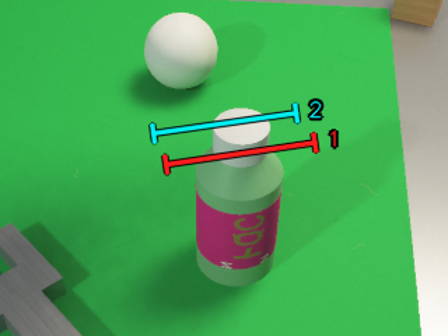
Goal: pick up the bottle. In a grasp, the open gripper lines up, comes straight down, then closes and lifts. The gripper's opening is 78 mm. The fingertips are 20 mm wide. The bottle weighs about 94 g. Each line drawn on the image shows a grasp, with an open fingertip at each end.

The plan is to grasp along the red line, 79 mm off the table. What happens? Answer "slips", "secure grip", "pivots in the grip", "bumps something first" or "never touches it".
secure grip
